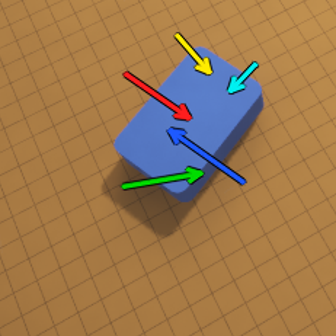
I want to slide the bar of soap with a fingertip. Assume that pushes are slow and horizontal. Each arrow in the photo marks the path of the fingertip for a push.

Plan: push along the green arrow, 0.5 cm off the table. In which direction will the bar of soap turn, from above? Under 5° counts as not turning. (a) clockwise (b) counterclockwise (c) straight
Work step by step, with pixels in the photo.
The push goes from (123, 186) to (200, 173).
In the photo, it goes mostly right.
The center of mass is at (192, 123).
The push's line passes below the center of mass.
Pushing right, below the center of mass, turns it counterclockwise.
Answer: b
